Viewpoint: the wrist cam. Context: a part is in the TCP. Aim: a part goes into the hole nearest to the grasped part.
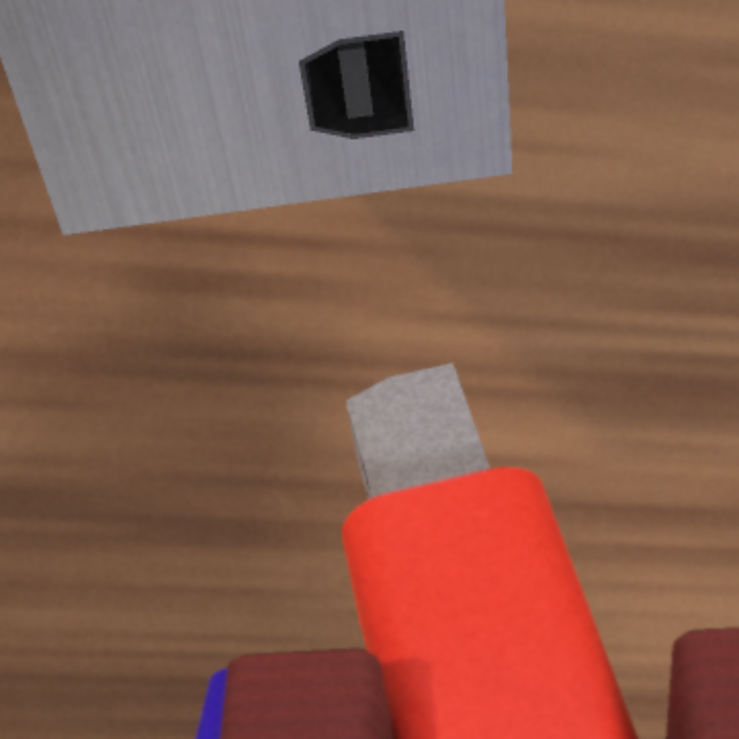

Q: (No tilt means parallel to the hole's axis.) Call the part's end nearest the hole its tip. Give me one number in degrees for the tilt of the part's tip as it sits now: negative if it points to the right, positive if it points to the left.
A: +7°
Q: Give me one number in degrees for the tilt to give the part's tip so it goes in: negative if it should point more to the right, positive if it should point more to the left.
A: -7°
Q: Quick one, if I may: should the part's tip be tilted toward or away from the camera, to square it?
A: Away
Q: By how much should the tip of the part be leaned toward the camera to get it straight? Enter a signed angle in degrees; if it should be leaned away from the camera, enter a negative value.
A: -2°
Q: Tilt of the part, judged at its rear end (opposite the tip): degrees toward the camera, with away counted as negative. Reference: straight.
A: -2°
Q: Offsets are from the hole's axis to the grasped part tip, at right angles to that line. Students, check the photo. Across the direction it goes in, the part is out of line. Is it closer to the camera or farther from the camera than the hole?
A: Farther
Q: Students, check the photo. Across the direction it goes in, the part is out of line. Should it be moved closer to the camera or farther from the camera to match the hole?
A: Closer
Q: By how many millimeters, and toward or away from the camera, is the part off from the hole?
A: 1 mm away from the camera.
